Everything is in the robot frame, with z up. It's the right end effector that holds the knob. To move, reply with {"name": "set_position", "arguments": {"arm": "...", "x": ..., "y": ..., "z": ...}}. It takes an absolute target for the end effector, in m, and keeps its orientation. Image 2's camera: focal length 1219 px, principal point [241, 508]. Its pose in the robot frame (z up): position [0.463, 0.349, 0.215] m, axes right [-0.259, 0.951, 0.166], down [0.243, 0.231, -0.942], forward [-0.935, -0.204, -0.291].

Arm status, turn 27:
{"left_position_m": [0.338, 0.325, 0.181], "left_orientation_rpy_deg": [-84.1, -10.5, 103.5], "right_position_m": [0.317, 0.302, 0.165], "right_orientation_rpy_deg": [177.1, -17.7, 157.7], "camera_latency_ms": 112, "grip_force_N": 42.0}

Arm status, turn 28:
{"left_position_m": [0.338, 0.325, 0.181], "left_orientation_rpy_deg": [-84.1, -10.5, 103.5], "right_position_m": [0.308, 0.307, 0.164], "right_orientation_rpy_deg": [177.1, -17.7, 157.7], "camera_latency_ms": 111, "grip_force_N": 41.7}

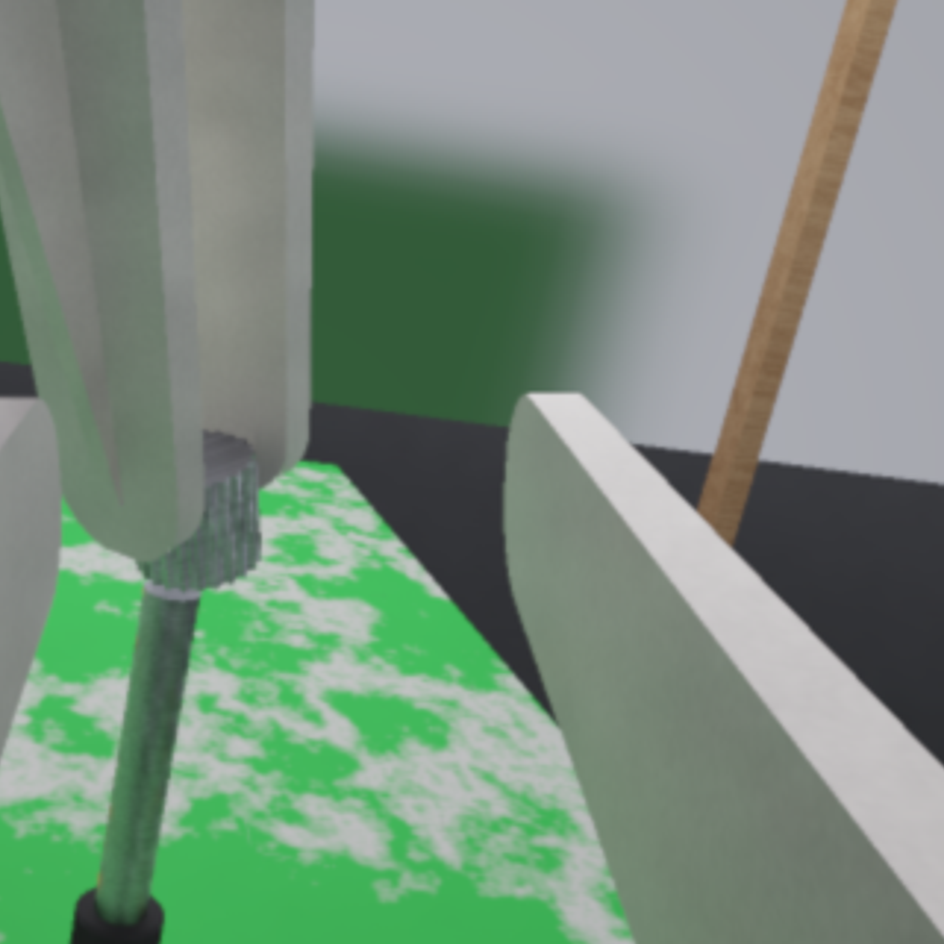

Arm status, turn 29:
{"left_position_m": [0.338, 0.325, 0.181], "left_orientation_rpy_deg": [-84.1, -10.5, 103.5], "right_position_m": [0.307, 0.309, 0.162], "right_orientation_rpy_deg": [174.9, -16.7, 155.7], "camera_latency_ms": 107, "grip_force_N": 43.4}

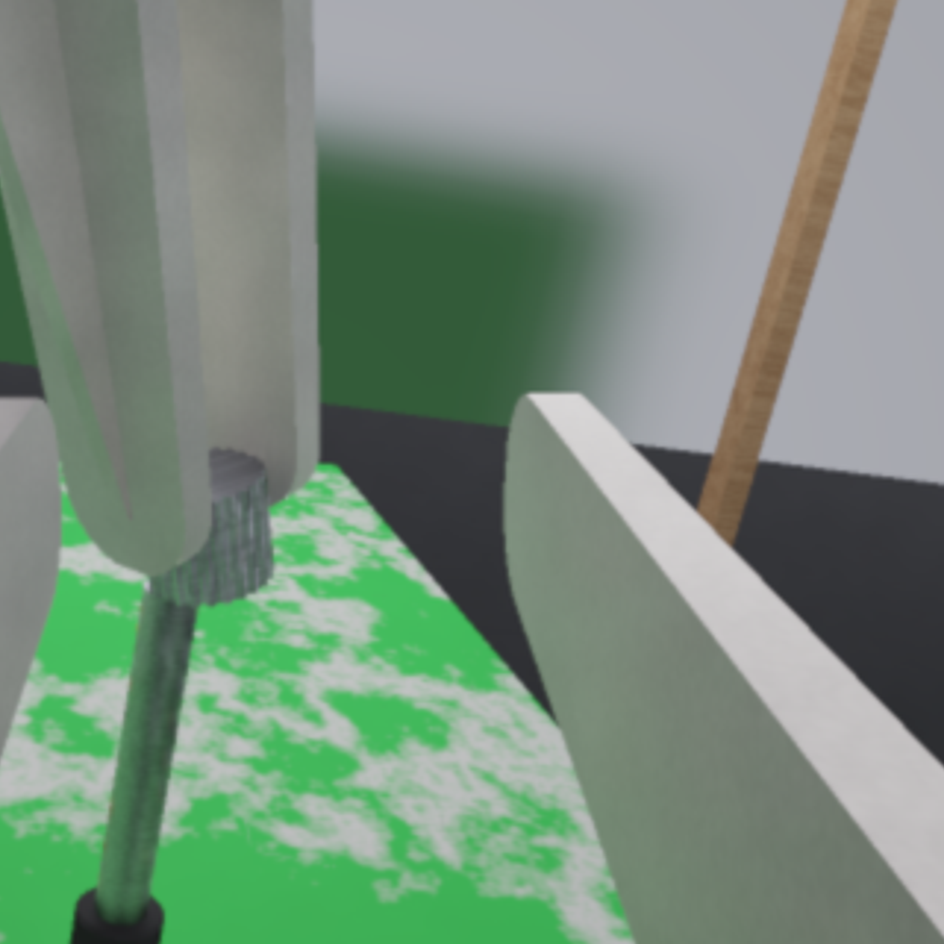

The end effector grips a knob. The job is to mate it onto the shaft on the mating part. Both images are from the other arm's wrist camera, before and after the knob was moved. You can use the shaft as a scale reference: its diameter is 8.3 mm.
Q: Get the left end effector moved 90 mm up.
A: {"name": "set_position", "arguments": {"arm": "left", "x": 0.338, "y": 0.325, "z": 0.271}}

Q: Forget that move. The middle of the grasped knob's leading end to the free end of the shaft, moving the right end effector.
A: {"name": "set_position", "arguments": {"arm": "right", "x": 0.309, "y": 0.304, "z": 0.159}}
